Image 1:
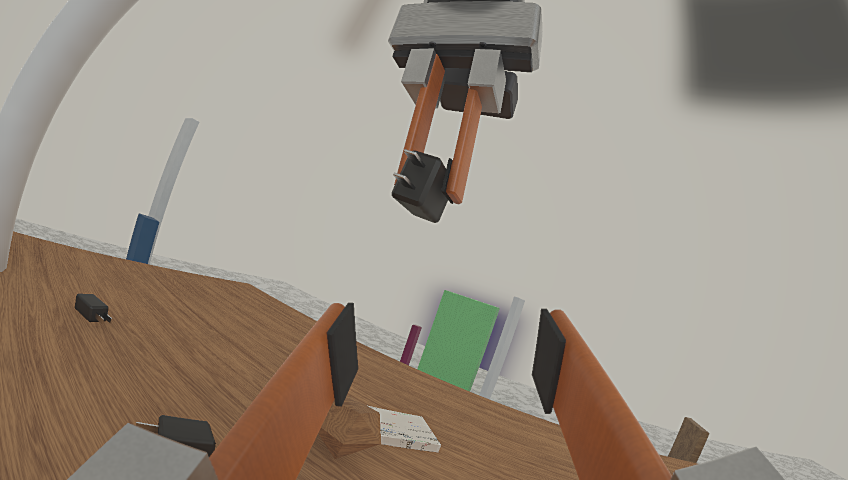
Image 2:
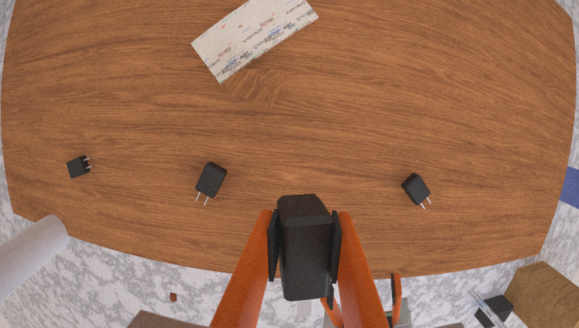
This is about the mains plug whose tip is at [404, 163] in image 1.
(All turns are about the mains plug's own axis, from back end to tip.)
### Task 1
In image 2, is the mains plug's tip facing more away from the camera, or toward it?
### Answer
Away

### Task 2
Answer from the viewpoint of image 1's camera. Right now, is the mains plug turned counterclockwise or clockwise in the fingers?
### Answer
Clockwise

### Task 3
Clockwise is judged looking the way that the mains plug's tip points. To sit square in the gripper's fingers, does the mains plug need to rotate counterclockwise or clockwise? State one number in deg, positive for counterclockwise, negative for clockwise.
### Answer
-11

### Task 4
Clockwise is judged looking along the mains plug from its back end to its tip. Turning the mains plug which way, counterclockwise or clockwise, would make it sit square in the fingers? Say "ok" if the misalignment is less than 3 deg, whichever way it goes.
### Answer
Clockwise

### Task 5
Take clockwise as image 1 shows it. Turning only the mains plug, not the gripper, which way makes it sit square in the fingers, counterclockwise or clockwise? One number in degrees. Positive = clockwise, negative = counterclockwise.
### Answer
-11
